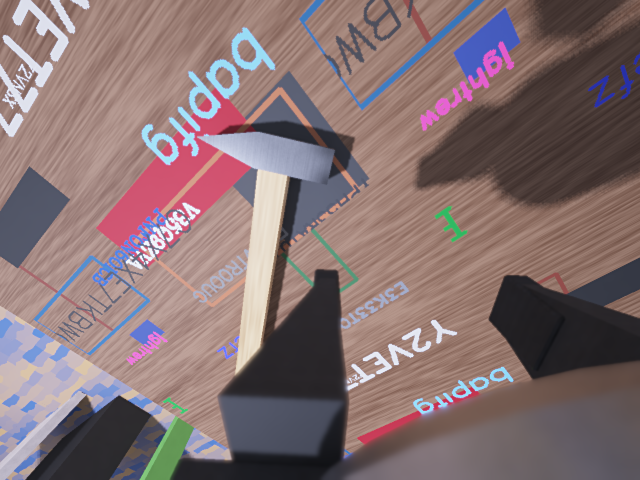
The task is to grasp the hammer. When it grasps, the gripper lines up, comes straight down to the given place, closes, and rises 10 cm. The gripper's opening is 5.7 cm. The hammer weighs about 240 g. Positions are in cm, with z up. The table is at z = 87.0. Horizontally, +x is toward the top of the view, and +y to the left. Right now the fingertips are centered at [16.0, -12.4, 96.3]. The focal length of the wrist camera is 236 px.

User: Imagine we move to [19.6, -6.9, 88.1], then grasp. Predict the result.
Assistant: A finger hits the hammer on the way in.

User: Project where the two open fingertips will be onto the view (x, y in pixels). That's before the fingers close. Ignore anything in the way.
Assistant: [247, 167] and [336, 169]

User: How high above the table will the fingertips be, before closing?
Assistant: 1.1 cm

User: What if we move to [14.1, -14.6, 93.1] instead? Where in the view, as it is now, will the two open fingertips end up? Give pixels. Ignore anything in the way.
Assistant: [375, 286] and [486, 290]

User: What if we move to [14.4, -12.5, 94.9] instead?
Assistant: [336, 302] and [465, 307]

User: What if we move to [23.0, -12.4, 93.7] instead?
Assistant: [340, 84] and [503, 87]

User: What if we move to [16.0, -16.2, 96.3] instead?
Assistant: [440, 295] and [602, 300]

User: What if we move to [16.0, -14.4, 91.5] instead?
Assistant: [370, 242] and [475, 245]
